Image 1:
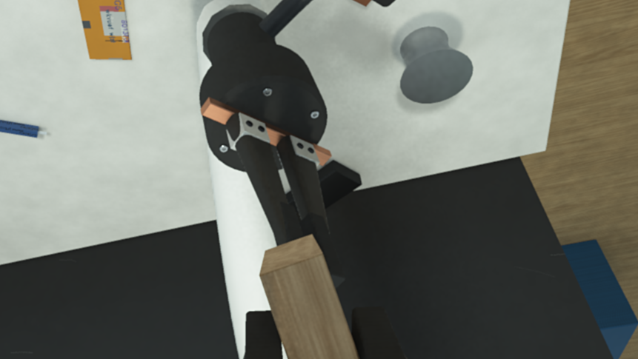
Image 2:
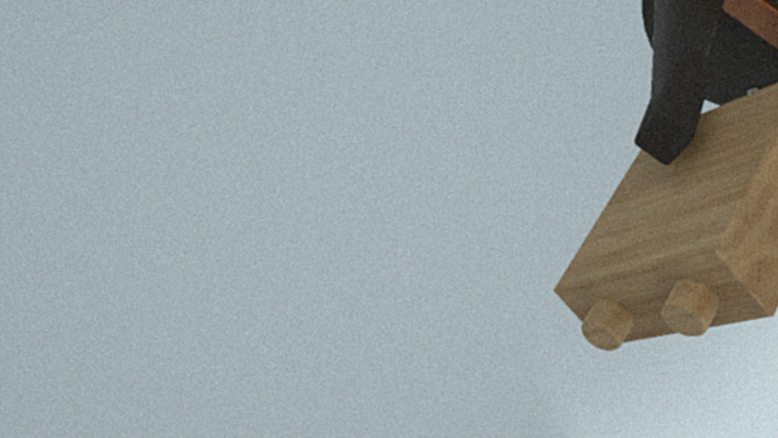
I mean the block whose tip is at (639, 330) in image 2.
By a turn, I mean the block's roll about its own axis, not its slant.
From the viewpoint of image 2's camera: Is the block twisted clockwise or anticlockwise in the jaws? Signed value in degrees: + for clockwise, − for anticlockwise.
+17
